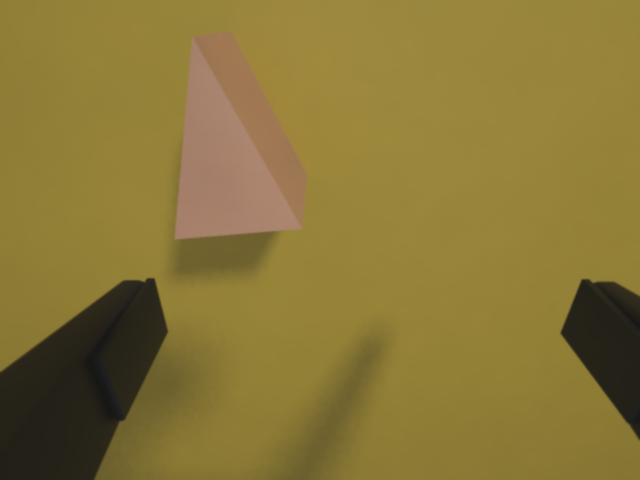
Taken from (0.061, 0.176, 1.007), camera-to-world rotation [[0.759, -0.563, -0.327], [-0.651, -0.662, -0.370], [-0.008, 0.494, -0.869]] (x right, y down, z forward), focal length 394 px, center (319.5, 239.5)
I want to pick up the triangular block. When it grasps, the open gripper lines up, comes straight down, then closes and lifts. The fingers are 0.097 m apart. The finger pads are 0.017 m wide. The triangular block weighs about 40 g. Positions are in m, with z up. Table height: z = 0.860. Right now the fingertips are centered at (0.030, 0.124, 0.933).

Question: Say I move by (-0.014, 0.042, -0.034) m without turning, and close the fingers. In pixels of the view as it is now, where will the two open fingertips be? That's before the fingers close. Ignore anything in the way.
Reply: (56, 166) and (395, 166)

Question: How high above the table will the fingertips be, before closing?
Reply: 0.039 m

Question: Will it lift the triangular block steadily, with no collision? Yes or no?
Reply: Yes

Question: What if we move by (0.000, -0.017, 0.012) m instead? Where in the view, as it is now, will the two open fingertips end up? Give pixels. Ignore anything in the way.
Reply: (201, 383) and (629, 385)

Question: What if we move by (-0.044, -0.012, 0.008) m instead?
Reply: (86, 435) and (445, 437)

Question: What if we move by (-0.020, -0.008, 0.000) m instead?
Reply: (138, 360) and (508, 362)
